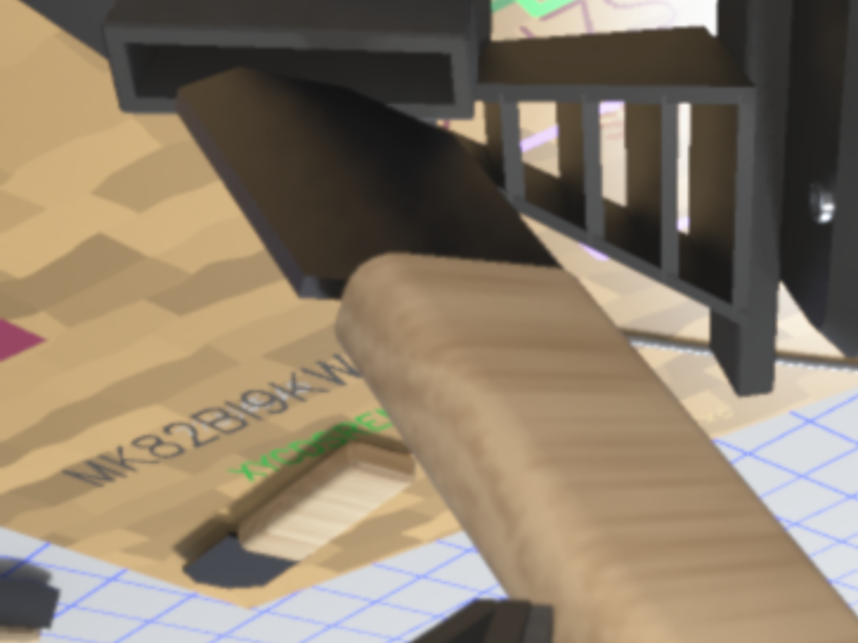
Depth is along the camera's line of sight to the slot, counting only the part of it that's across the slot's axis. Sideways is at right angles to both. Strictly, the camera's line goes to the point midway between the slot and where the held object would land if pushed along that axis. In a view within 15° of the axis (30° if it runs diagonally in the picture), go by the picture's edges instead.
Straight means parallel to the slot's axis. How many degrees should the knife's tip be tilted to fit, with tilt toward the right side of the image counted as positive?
27°

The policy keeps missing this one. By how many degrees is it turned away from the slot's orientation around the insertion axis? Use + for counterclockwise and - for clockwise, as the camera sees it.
-22°
